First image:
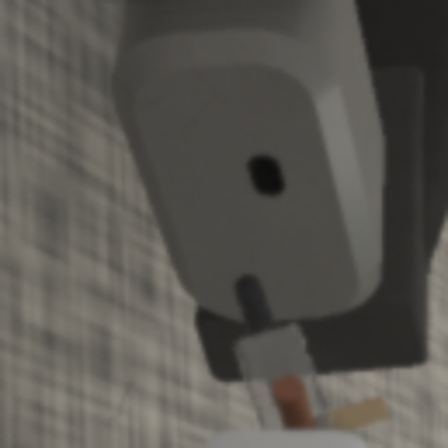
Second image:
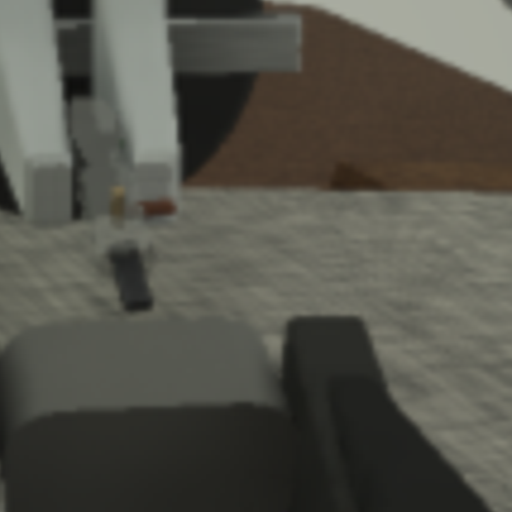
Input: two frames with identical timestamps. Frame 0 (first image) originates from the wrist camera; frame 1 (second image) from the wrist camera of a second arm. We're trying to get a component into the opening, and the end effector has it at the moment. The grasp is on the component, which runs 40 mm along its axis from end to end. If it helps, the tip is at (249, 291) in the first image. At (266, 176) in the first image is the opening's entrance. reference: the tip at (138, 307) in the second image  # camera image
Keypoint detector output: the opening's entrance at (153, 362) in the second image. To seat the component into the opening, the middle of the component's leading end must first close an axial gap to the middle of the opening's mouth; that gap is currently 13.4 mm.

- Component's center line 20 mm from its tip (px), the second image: (109, 198)
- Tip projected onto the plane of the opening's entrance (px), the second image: (153, 366)
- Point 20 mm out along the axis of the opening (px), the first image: (251, 352)
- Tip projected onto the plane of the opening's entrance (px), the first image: (259, 176)
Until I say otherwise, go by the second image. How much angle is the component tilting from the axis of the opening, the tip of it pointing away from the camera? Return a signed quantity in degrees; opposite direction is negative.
17.6
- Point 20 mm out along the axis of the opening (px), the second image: (131, 276)
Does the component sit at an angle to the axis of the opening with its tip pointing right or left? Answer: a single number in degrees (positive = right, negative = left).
0.7
